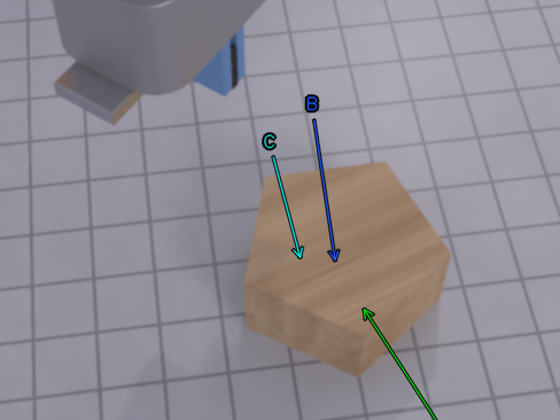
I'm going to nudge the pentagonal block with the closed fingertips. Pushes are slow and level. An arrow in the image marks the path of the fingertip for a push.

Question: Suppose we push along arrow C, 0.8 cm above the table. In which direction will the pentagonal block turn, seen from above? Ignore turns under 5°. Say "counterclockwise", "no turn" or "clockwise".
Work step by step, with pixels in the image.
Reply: The push goes from (273, 156) to (300, 257).
In the image, it goes mostly down.
The center of mass is at (339, 263). Projected to the push's height, it's at (338, 275).
The push's line passes left of the center of mass.
Pushing down, left of the center of mass, turns it counterclockwise.
Answer: counterclockwise
